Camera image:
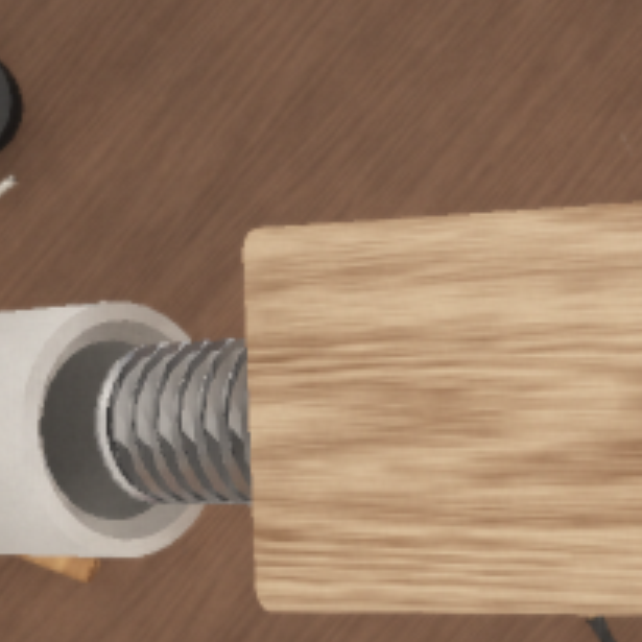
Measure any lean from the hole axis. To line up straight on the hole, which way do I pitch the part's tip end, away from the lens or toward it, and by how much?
Away from the lens, 2°
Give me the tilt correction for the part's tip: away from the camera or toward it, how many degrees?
Away from the camera, 2°
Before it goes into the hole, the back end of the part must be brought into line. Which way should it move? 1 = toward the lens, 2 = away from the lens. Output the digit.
1
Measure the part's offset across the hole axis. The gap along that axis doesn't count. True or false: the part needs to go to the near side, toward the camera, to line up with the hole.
True
